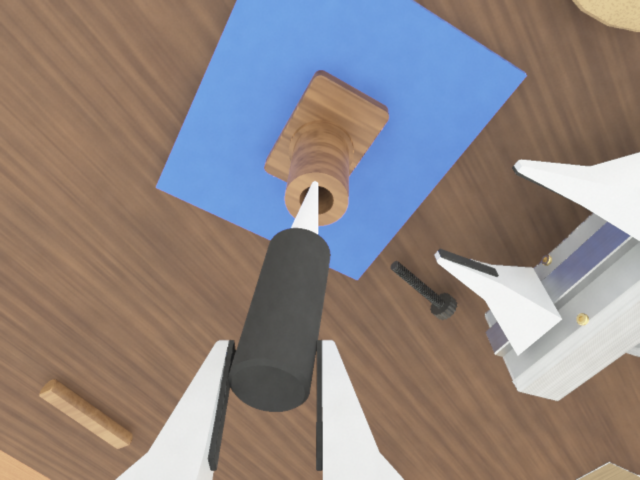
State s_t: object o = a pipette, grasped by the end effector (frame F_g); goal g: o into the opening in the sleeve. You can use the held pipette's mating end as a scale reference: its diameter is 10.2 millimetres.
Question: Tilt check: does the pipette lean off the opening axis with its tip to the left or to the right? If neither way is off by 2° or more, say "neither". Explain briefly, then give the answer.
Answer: Tip at (315, 184)
50 mm back along its center line: (292, 283)
If it were straight, that would be at (304, 284)
The difference has a component of 12.3 px to the left
At about 3.81 px/mm, that's 12.3 / 3.81 = 3.2 mm
Its rear end leans asin(3.2 / 50) = 4° that way, so its tip points to the right
=> Right
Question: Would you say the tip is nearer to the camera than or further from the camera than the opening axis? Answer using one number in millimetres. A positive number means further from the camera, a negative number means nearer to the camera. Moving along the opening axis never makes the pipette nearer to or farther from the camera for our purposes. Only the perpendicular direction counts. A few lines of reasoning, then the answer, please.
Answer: Tip at (315, 184), opening at (316, 200)
Gap along the axis ≈ 14.8 mm
Pushed straight in, it lands at (317, 162)
Its miss has a component of 37.7 px nearer to the camera
Scale that way ≈ 2.32 px/mm
Offset = 37.7 / 2.32 = 16.3 mm
=> -16.3
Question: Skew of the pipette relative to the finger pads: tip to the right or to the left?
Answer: Right
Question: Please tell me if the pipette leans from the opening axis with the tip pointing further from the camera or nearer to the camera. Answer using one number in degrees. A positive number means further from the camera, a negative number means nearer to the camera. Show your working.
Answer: If it were straight, the pipette would be seen about 32° from end-on
It's seen about 32° from end-on
Its rear end leans 32 - 32 = 0°
=> 0
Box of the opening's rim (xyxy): [299, 185, 333, 214]
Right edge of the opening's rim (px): (333, 202)
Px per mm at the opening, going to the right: 2.6
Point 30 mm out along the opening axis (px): (311, 249)
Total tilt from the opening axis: 4°
